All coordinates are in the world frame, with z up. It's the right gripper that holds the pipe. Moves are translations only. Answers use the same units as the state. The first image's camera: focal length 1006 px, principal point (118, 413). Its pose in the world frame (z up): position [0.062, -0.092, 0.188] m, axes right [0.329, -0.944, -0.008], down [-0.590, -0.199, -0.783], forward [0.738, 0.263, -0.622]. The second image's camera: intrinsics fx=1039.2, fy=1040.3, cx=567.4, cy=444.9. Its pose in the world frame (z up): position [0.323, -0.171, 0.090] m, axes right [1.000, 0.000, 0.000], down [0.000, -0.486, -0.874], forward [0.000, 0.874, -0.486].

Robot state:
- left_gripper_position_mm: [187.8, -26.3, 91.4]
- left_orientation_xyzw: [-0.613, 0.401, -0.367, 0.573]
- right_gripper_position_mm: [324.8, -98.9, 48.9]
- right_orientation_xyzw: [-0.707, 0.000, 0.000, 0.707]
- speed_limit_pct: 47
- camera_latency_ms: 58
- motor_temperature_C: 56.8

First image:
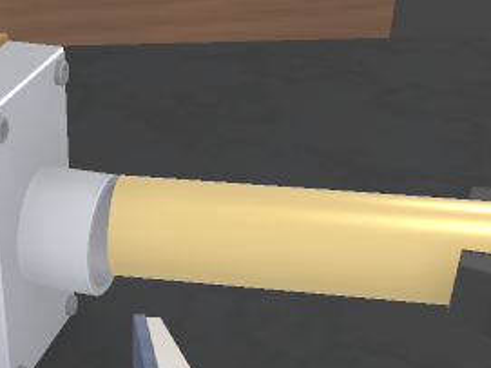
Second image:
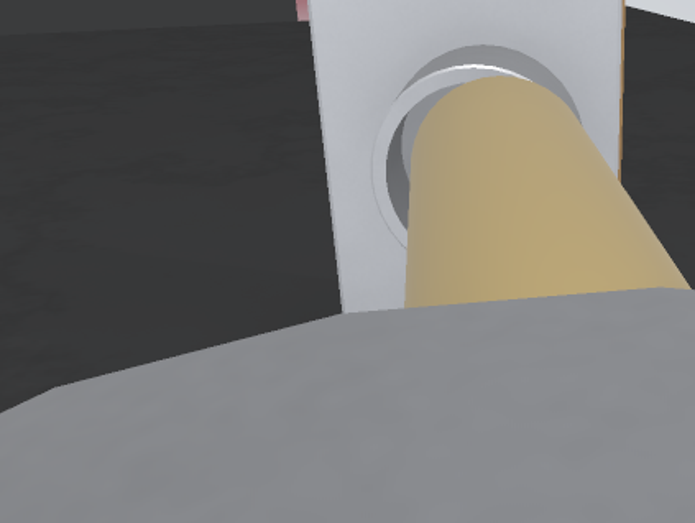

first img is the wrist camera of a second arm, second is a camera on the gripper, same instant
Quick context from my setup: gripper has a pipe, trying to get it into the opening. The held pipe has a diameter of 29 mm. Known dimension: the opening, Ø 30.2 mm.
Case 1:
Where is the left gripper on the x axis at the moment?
187.8 mm
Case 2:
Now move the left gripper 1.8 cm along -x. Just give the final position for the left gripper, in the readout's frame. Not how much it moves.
[169.8, -26.3, 91.4]
